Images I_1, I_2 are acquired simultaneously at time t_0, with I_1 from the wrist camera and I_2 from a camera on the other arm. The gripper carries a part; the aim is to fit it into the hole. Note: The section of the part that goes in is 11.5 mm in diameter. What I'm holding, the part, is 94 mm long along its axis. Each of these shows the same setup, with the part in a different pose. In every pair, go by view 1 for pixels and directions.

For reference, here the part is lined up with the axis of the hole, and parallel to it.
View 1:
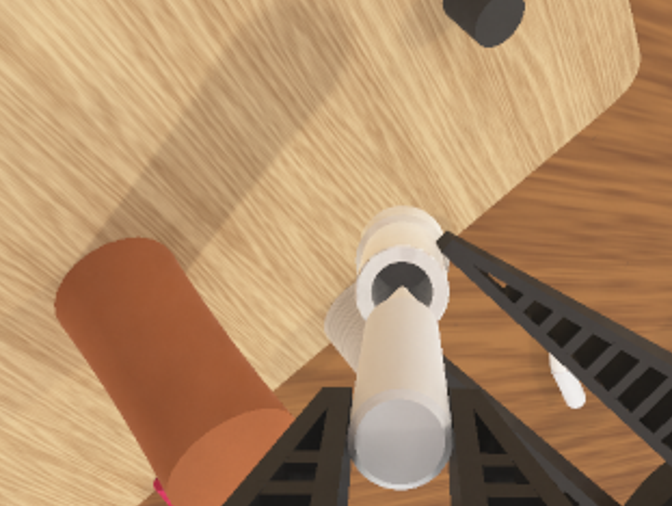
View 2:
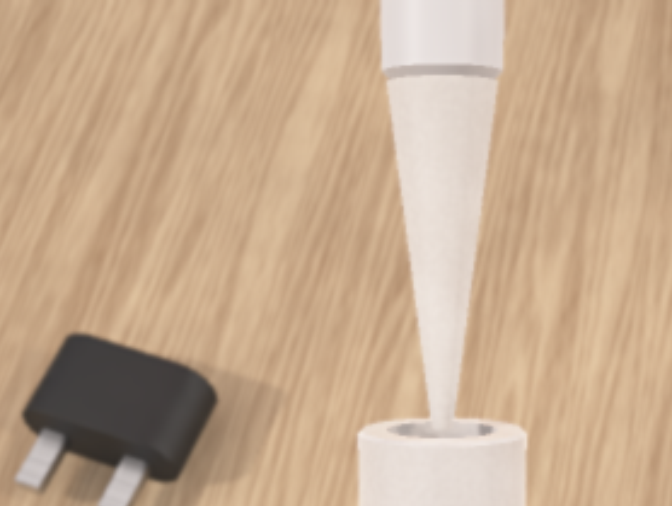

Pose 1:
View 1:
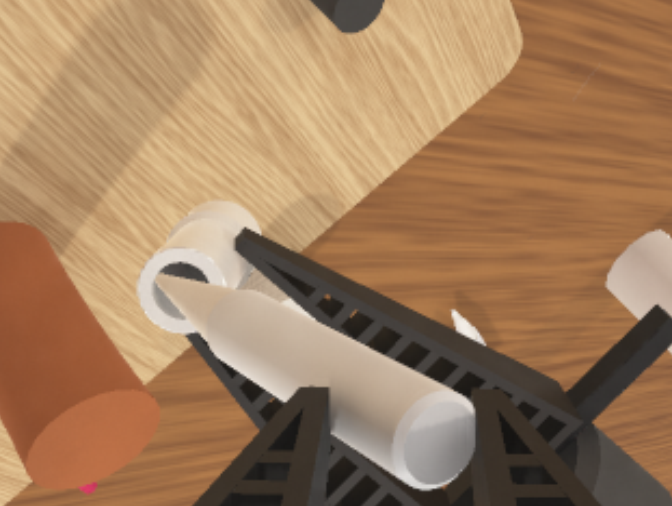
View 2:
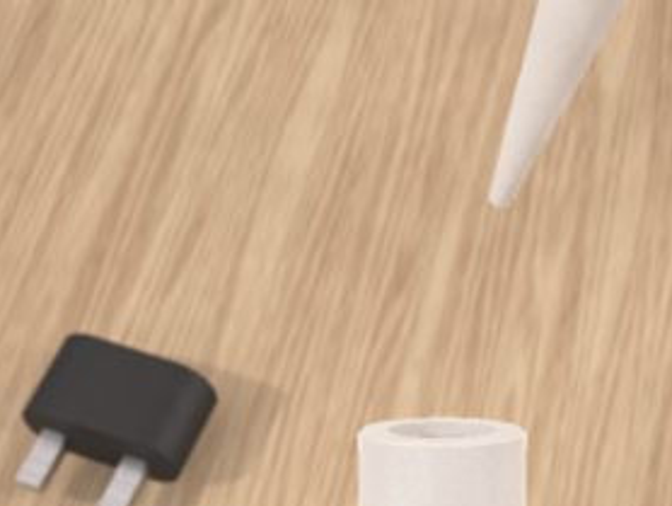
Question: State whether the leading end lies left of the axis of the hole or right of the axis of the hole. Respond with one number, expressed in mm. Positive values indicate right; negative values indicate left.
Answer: 0.9
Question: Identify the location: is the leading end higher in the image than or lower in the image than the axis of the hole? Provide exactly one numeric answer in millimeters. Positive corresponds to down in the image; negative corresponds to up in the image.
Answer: -7.7
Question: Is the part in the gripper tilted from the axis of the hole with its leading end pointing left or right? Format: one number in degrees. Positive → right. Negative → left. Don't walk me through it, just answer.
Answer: -31
